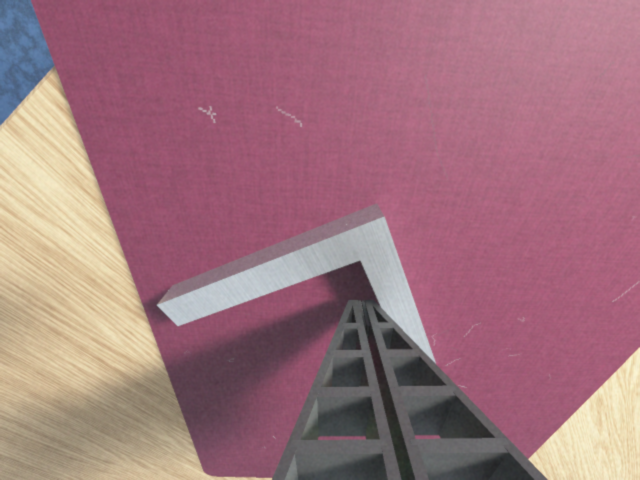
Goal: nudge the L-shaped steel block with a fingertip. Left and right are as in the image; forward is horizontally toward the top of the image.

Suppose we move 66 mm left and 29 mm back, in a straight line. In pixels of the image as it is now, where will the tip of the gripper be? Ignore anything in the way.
(241, 345)

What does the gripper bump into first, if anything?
Nothing

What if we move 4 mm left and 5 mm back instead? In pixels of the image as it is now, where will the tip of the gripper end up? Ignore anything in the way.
(352, 314)
